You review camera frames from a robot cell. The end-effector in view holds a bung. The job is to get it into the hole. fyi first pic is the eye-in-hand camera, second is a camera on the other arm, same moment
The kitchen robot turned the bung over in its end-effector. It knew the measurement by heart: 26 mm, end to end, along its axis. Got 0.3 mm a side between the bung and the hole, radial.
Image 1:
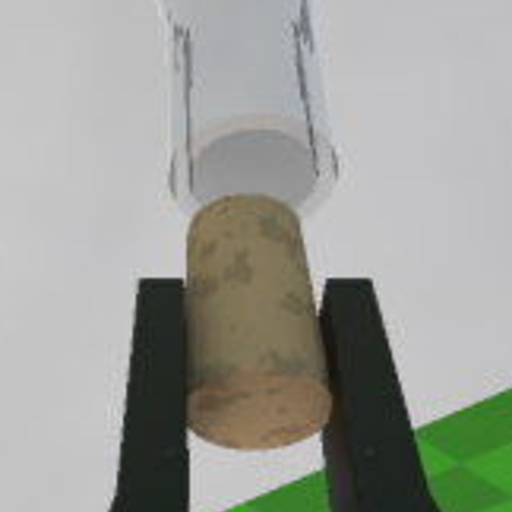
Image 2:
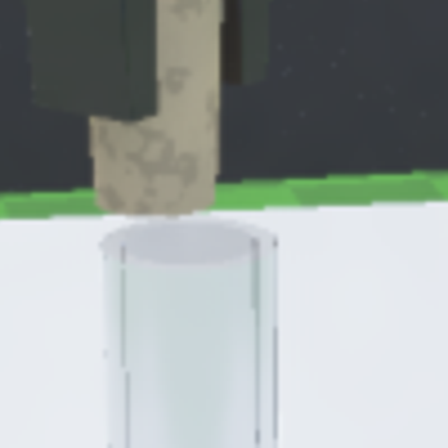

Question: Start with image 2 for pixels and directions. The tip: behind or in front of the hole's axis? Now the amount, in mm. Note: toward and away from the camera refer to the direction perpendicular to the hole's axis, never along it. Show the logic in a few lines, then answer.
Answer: Image 2: tip at [155, 200], hole at [189, 243]
Image 1: tip at [243, 234], hole at [253, 178]
Let g be the gap along the axis, d the offset away from image 2's camera, and s the offset to the right in image 2
s ≈ -3.9 mm
In image 2 it looks 5.1 mm out along the axis: 0.95 g + 0.3 d = 5.1
In image 1 it looks -1.8 mm across the axis (right is positive): -0.86 d - 0.51 s = -1.8
Solving: g = 4.0 mm, d = 4.4 mm
Answer: 4.4 mm behind

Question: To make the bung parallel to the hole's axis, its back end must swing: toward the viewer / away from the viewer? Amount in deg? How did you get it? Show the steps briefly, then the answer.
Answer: If it were straight, the bung would be seen about 73° from end-on
It's seen about 73° from end-on
Its back end leans 73 - 73 = 0°
Answer: 0°
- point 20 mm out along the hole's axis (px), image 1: [264, 305]
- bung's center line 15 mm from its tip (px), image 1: [251, 329]
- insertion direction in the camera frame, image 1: [0.00, -0.79, 0.62]
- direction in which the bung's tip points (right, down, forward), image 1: [0.00, -0.79, 0.62]
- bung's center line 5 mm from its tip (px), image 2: [154, 159]
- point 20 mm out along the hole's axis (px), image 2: [186, 77]
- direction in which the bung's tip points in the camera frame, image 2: [0.02, 0.97, 0.23]
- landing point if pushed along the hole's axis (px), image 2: [156, 232]
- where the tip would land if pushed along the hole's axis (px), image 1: [242, 211]
